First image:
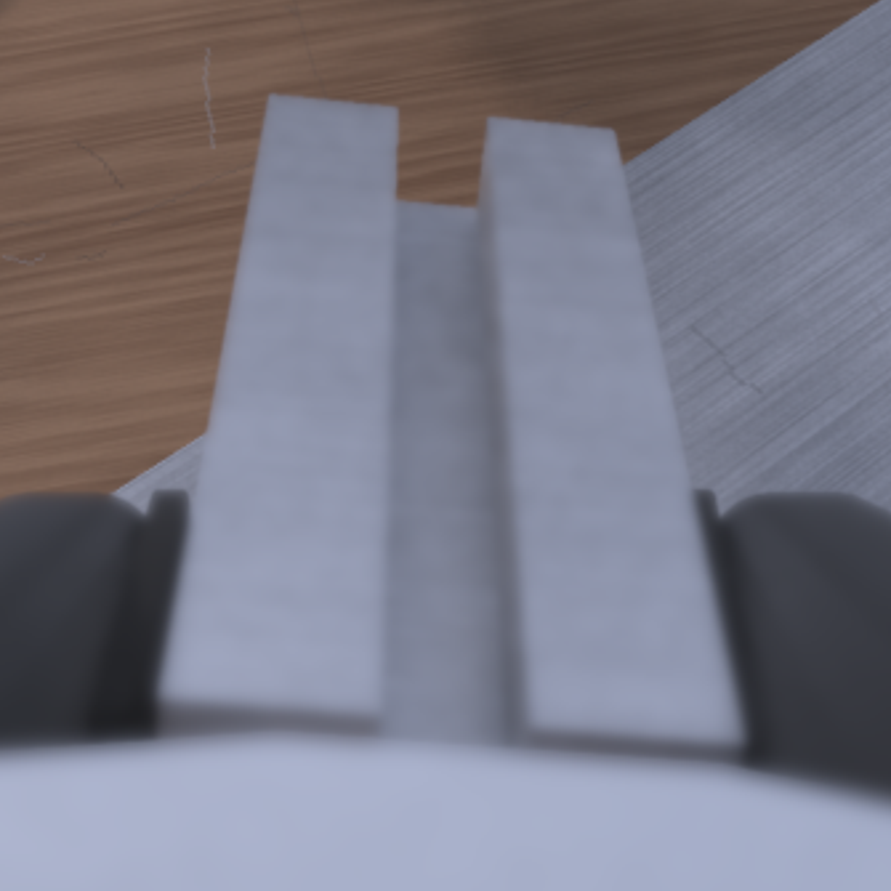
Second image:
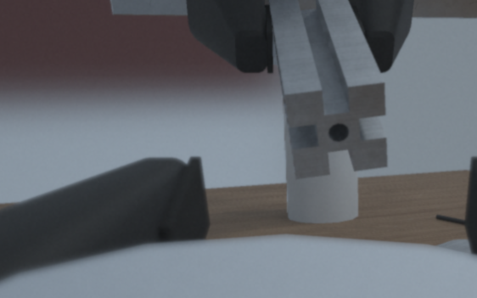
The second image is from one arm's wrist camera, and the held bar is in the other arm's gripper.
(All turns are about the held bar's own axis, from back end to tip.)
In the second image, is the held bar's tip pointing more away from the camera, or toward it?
toward
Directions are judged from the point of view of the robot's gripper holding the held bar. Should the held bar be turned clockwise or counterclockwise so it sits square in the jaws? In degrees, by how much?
6.6 deg counterclockwise
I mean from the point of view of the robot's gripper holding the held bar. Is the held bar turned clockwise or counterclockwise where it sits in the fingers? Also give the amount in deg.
6.6 deg clockwise
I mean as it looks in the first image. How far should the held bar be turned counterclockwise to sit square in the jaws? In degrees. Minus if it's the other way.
6.6
